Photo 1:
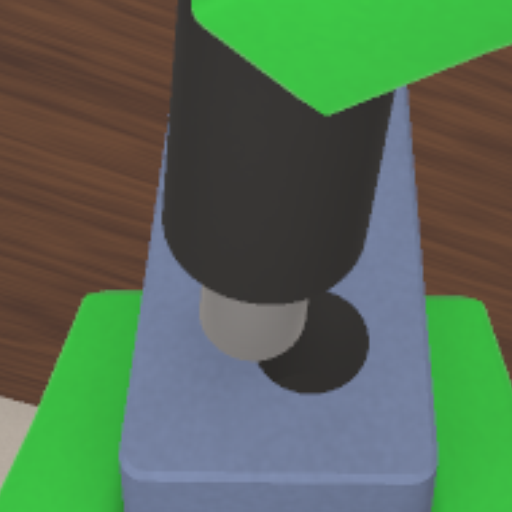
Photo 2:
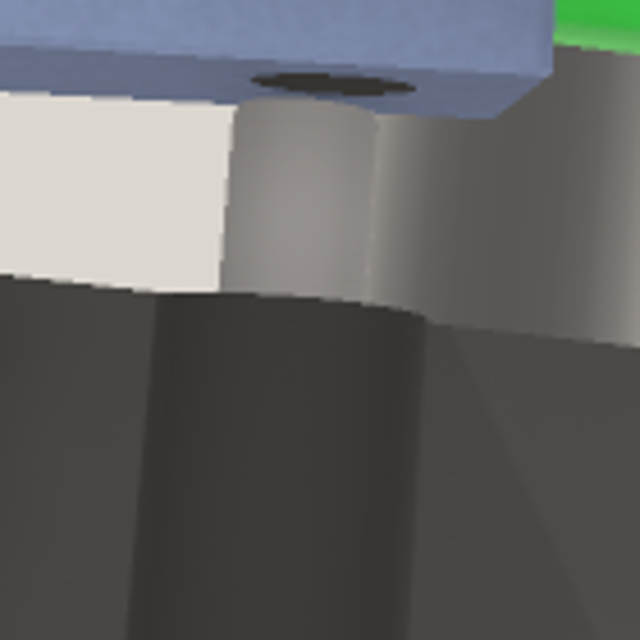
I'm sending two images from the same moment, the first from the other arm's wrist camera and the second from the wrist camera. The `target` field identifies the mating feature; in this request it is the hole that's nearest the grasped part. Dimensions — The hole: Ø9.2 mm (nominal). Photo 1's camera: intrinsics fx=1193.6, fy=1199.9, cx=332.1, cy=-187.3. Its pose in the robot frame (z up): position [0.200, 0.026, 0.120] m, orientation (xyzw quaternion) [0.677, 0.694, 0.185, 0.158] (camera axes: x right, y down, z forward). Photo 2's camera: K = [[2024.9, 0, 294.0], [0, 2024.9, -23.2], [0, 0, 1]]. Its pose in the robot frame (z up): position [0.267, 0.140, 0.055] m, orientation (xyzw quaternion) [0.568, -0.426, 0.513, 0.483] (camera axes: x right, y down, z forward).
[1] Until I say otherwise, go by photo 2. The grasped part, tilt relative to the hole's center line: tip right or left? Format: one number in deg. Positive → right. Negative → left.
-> +1

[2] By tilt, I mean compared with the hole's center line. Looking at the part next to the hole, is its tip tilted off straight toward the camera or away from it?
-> Its tip is tilted off away from the camera.

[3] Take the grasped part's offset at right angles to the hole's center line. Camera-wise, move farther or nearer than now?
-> Nearer

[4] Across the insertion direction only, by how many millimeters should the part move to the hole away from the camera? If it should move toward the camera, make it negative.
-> -4.6 mm
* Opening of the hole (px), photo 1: (310, 339)
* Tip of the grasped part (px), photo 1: (252, 315)
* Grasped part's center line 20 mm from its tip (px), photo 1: (277, 130)
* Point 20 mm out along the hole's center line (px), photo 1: (317, 160)
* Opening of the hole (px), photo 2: (332, 84)
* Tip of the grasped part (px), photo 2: (306, 112)
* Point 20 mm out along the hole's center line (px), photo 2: (314, 456)
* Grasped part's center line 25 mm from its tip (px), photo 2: (272, 566)
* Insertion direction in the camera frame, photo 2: [0.05, -0.98, 0.17]
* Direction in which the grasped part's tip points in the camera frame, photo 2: [0.07, -0.96, 0.26]
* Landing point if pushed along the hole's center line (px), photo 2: (307, 93)
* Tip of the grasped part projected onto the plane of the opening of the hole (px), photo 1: (252, 324)
